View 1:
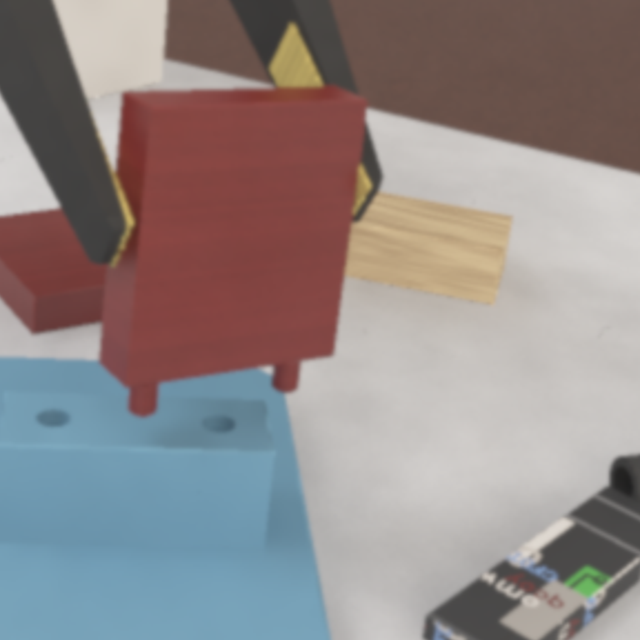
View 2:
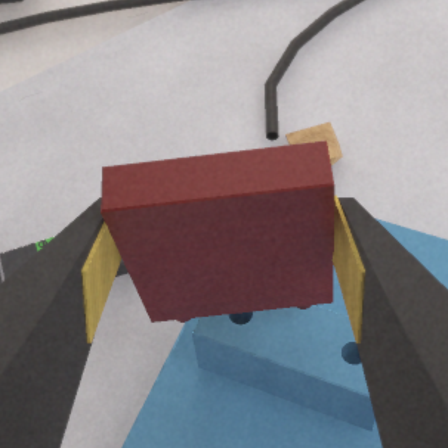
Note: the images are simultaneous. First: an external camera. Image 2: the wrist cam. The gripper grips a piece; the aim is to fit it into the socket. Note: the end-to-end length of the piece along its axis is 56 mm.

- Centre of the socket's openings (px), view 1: [136, 420]
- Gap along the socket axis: 5 mm
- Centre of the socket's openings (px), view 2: [296, 333]
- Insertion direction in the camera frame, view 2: [0.04, 0.59, 0.80]
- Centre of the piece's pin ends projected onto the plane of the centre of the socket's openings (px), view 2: [243, 316]
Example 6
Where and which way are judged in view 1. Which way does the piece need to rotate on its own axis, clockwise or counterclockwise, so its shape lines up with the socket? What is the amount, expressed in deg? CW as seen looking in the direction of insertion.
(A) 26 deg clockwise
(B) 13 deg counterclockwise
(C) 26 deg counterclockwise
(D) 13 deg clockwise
A
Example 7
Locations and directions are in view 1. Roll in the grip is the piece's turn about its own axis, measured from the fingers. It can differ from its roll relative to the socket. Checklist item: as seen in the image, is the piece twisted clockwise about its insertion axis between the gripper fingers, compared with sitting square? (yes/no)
No
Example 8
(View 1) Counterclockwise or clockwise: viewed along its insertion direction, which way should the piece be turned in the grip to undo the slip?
It should be turned clockwise in the grip.
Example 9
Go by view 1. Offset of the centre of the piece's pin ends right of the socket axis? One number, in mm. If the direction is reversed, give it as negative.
+14
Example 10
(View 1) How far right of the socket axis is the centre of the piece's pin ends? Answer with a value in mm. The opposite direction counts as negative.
+14
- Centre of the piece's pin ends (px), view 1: [215, 400]
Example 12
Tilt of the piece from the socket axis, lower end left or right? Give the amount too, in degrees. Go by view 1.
1 deg left
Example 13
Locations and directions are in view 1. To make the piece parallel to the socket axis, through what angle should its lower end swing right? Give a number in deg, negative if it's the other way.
+1
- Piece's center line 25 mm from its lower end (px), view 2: [232, 257]
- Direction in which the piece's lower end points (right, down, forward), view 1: [-0.12, 0.96, 0.27]
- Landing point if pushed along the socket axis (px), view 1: [213, 422]
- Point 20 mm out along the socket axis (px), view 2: [297, 291]
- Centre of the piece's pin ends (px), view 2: [243, 307]
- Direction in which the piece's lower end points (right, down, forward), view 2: [0.10, 0.54, 0.84]
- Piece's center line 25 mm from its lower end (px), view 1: [229, 269]
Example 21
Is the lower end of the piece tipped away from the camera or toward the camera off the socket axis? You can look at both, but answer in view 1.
Toward
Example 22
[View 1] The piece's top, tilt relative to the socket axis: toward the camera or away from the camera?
Away
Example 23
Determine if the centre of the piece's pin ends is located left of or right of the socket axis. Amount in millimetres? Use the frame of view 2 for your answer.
13 mm left
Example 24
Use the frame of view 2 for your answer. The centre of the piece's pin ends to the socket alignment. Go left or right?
Right
